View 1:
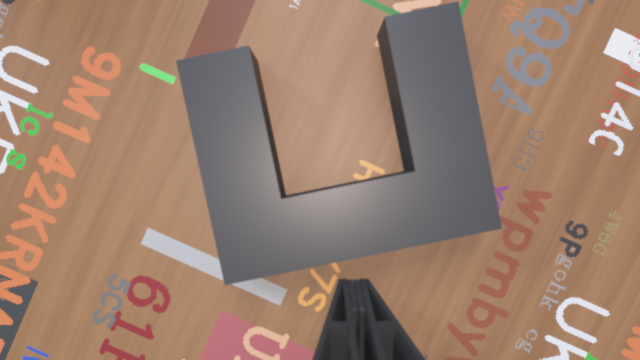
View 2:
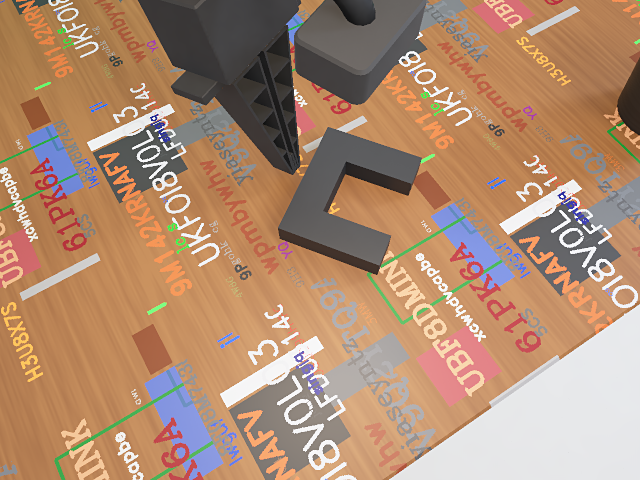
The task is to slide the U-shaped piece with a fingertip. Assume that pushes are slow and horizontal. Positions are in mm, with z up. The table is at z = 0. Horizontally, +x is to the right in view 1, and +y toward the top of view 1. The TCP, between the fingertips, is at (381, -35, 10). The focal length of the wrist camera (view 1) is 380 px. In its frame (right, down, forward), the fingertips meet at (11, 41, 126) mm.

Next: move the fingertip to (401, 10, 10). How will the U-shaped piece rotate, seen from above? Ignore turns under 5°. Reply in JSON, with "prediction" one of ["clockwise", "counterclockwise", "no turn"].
{"prediction": "counterclockwise"}
